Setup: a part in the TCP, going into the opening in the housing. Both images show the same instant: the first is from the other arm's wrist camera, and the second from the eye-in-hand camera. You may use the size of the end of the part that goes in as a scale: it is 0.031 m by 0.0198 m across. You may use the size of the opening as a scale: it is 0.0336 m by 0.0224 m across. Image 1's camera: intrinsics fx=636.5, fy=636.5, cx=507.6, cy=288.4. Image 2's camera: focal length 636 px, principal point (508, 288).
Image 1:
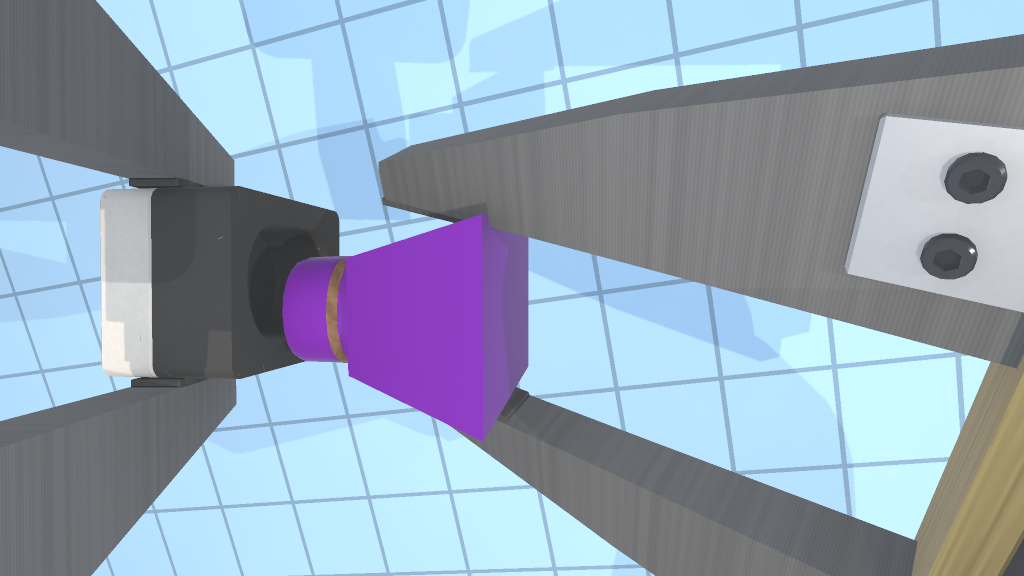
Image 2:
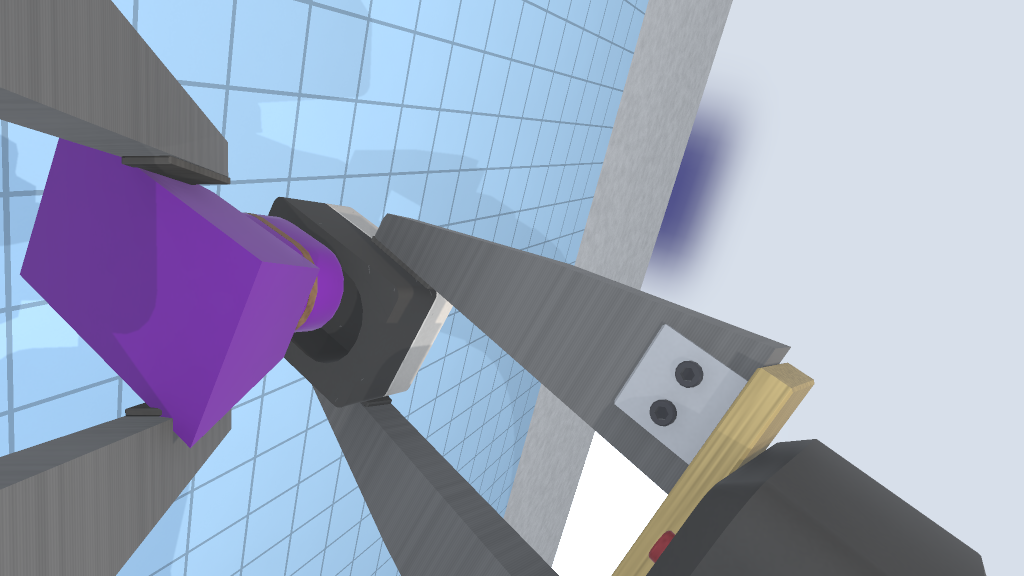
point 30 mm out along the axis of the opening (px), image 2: (188, 303)
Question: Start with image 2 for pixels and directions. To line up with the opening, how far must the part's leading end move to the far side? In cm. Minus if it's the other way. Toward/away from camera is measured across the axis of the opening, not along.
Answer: -0.05
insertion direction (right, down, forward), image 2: [0.47, -0.01, 0.88]
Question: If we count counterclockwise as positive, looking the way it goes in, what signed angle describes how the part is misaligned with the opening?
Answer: 4°
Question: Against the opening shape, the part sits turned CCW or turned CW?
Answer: CCW
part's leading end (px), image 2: (295, 273)
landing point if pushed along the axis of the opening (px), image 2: (306, 273)
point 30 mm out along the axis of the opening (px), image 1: (445, 281)
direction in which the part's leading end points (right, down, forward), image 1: [-0.99, -0.01, 0.15]
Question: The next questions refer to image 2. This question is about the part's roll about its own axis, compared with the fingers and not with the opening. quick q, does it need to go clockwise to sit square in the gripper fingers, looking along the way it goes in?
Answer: no
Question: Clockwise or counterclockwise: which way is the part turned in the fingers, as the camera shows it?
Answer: clockwise
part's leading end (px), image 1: (319, 306)
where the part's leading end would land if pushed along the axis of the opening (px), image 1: (303, 306)
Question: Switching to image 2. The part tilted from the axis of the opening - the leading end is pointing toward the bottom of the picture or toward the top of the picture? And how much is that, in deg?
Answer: 0 degrees
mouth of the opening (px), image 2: (308, 299)
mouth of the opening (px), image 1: (294, 282)
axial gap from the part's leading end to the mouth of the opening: 0.33 cm
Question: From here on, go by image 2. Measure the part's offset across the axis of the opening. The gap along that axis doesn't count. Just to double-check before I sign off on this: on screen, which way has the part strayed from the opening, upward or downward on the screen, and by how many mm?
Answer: Upward, 6.0 mm
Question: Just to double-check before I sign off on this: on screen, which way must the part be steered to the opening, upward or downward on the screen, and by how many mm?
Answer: Downward, 6.0 mm
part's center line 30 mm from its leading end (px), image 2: (171, 270)
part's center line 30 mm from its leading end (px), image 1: (466, 308)
